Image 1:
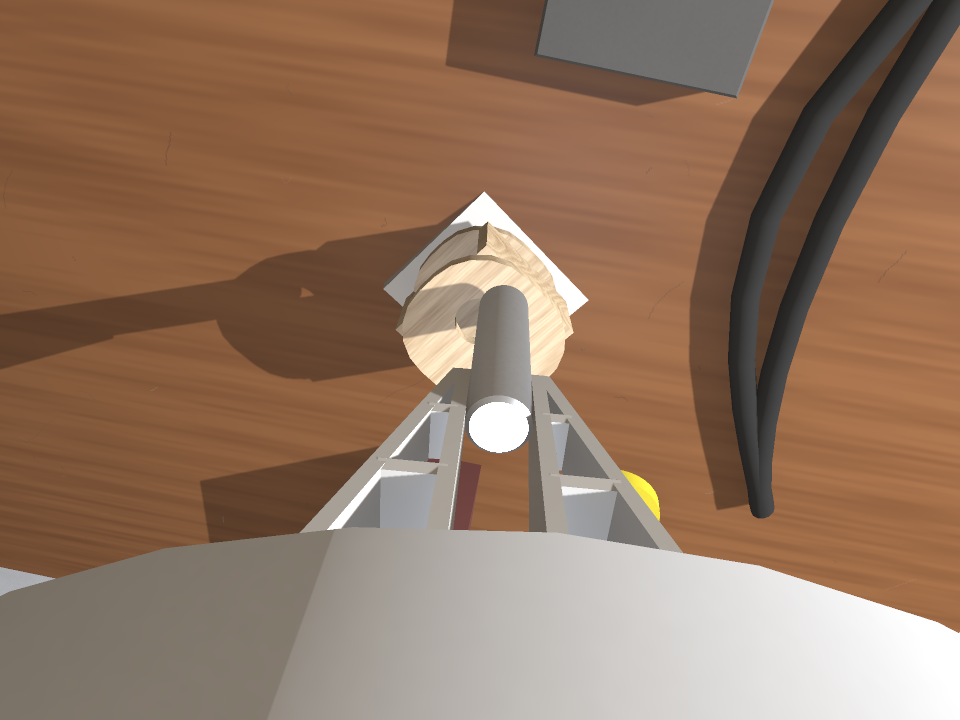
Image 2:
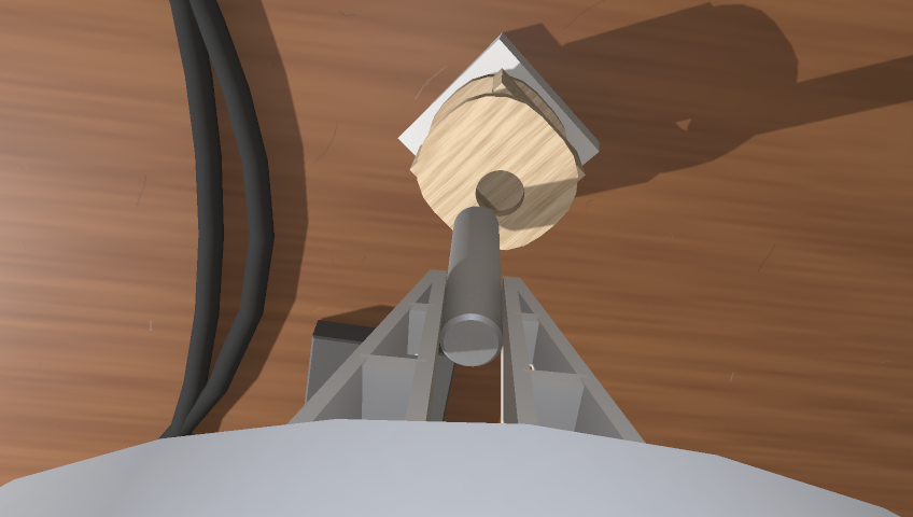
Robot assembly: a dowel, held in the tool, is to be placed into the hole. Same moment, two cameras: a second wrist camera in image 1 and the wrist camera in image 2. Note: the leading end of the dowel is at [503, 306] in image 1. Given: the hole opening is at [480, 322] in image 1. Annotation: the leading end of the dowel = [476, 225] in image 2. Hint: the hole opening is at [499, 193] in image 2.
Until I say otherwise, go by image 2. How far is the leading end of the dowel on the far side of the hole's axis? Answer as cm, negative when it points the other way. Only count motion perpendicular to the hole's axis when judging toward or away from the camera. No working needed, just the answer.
0.62

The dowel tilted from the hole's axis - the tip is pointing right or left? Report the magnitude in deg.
1 degree left

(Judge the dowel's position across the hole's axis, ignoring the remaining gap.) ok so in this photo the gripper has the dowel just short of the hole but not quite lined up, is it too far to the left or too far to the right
too far to the left

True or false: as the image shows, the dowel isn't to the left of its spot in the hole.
False
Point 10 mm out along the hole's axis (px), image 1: [478, 341]
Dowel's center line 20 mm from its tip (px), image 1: [502, 347]
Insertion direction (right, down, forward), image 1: [0.03, -0.45, 0.89]
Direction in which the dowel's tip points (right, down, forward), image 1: [0.05, -0.45, 0.89]
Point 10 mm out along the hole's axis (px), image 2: [499, 209]
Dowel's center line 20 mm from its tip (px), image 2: [474, 266]
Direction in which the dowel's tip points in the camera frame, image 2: [0.05, -0.45, 0.89]
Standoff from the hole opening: 0.53 cm
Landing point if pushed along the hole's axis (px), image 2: [477, 217]
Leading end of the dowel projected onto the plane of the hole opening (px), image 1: [503, 297]

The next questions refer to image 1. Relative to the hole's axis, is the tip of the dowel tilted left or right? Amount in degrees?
1 degree right
